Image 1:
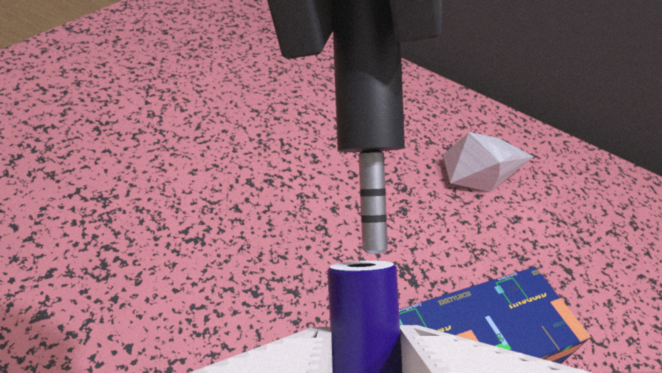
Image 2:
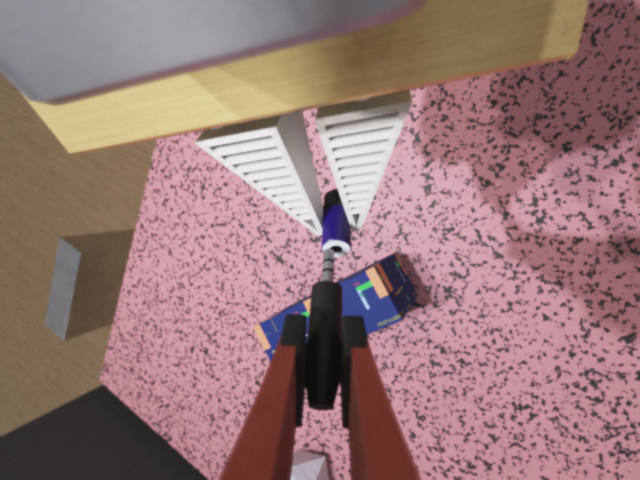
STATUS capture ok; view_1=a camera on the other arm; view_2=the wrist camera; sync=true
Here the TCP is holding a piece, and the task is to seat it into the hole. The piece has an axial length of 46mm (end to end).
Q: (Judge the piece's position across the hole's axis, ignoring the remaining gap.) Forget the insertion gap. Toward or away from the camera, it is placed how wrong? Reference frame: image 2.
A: Too much toward the camera

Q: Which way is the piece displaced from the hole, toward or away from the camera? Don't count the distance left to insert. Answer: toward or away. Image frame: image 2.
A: toward

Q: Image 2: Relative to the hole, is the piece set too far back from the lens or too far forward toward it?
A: Too far forward toward the lens, 1.5 mm.

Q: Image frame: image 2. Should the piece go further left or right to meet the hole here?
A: right

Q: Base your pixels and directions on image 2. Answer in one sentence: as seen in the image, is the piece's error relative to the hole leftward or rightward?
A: Its error is leftward.
